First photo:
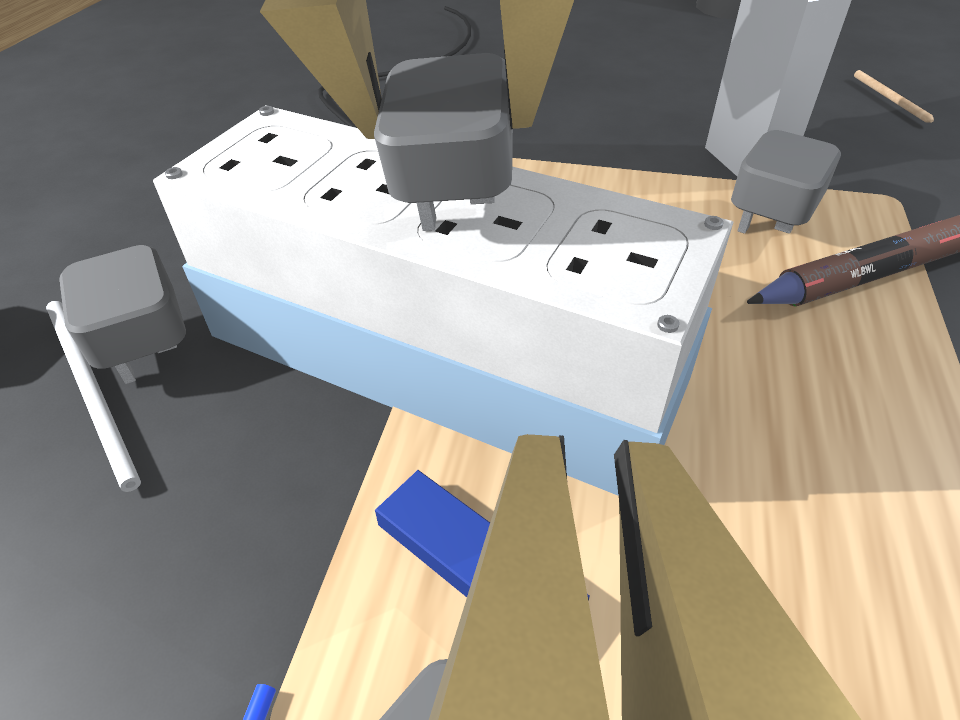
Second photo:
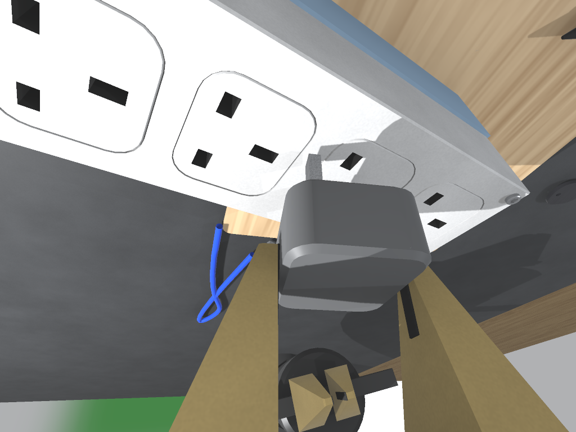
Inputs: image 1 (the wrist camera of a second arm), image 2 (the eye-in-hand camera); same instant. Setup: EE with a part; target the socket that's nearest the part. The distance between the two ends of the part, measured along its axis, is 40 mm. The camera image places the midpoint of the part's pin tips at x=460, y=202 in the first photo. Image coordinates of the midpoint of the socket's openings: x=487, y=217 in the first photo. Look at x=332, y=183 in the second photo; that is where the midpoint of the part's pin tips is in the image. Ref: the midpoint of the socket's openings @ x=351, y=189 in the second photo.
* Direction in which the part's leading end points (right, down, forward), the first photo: [0.11, 0.62, 0.77]
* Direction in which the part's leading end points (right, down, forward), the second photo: [0.01, -0.82, 0.57]

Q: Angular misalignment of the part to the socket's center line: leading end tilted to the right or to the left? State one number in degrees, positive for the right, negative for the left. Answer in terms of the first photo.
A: +5

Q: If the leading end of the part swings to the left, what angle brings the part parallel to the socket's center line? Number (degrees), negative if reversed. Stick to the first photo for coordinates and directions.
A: +5
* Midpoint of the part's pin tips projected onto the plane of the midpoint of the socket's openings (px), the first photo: x=460, y=208
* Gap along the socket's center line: 2.2 mm
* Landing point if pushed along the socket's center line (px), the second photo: x=331, y=179

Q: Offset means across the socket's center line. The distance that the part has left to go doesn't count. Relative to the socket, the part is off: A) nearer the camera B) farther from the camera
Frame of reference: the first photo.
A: B

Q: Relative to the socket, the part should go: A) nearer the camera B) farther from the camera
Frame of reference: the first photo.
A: A
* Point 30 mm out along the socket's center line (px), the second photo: x=371, y=256

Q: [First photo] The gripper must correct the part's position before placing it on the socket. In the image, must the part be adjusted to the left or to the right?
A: To the right

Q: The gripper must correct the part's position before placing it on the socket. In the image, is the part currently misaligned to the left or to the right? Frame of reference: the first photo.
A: To the left
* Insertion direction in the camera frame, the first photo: [0.02, 0.69, 0.73]

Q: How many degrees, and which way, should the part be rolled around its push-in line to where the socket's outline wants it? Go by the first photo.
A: 24° clockwise.

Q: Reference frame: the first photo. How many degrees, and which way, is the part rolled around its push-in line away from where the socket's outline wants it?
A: 24° counterclockwise.

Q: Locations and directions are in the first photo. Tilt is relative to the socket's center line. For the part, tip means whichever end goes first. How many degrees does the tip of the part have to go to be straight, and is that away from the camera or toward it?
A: 4°, toward the camera

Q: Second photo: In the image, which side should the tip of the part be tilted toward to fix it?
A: Left

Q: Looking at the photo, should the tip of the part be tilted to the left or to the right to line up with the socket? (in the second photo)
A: To the left.
